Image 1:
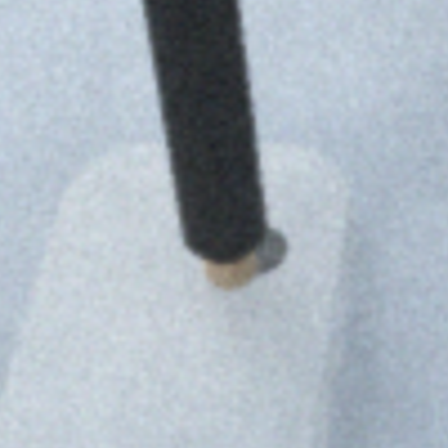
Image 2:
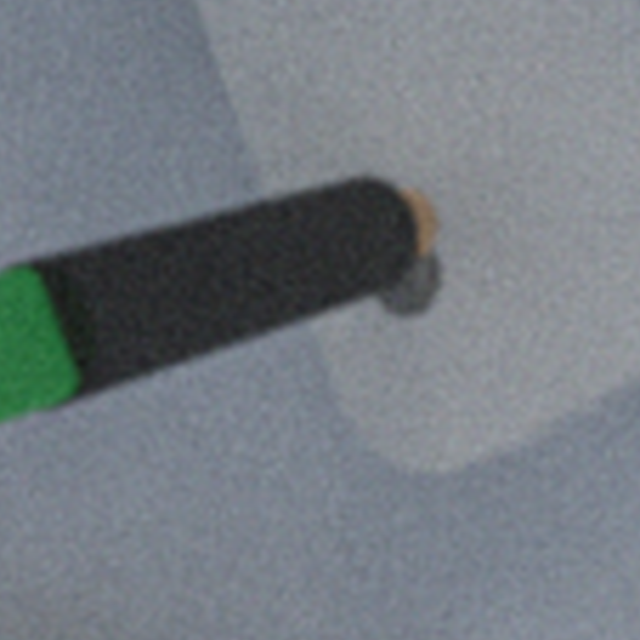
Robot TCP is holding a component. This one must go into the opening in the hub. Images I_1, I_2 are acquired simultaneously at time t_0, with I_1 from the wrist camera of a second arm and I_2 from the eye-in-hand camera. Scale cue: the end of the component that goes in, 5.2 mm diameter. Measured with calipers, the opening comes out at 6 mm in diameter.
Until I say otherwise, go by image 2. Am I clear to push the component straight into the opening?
Not yet. Swing the component's back end 8° up in the image, pivoting on its tip. Move the component 3.8 mm down in the image and 0.7 mm farther from the camera. Then slide it straight in.
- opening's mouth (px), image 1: [258, 250]
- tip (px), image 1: [231, 271]
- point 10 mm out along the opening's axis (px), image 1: [240, 188]
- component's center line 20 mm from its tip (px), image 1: [208, 121]
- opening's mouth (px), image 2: [405, 276]
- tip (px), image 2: [407, 222]
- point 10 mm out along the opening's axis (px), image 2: [333, 279]
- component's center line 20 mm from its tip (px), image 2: [255, 269]
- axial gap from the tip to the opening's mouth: 0.8 mm
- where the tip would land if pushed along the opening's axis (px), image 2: [413, 222]
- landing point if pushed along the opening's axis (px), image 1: [232, 276]
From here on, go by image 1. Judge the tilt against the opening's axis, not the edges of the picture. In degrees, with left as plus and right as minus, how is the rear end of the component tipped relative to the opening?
-6°
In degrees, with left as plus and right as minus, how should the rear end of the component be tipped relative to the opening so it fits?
+6°
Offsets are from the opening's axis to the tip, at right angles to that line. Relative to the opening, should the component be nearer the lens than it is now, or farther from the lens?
Farther
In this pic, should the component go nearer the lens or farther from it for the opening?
Farther
